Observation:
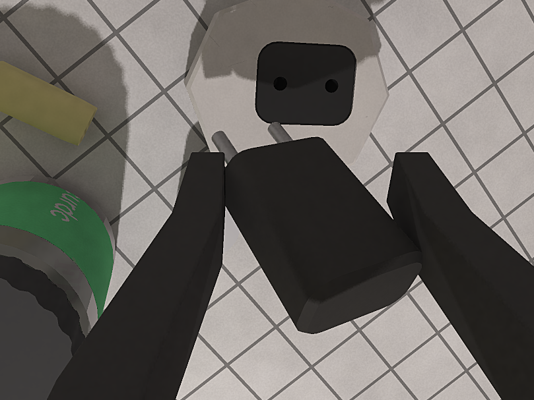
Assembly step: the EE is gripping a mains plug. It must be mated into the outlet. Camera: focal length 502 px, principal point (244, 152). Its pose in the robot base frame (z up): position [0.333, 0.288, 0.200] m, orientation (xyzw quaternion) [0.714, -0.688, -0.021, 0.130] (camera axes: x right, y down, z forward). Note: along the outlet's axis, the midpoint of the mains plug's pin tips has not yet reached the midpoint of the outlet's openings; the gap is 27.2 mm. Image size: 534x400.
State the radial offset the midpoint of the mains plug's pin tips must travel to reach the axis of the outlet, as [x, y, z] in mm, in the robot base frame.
[12.7, -25.3, 0.0]

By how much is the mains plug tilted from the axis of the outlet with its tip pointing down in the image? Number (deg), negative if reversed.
-29

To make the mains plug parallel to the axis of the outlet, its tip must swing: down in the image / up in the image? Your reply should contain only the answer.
down

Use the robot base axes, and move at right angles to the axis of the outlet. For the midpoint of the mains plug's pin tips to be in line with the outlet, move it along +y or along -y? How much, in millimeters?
-y, 25 mm

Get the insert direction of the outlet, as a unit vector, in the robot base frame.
[0.00, 0.00, -1.00]

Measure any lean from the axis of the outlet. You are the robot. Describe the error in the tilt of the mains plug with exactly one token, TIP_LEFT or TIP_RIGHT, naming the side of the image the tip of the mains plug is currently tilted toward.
TIP_LEFT

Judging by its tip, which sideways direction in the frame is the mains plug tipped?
Left

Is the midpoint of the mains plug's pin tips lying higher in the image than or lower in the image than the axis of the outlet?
lower

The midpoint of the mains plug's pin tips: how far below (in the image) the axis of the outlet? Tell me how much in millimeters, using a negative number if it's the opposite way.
11
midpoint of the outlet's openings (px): (306, 84)
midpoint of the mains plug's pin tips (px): (246, 130)
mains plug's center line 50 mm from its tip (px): (336, 257)
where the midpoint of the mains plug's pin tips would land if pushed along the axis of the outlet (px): (234, 117)
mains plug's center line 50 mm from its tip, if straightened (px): (282, 172)
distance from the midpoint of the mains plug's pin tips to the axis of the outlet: 28 mm
